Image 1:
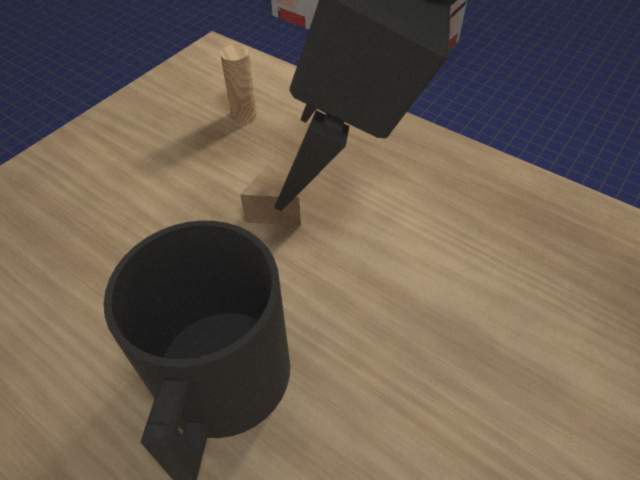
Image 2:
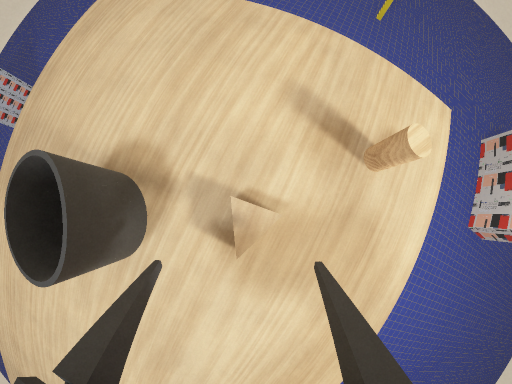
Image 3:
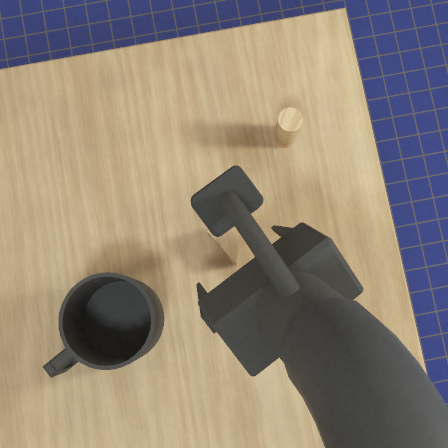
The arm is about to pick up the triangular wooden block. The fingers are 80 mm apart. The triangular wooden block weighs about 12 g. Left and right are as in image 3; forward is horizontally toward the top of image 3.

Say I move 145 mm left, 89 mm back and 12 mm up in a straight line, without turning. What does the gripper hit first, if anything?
The mug
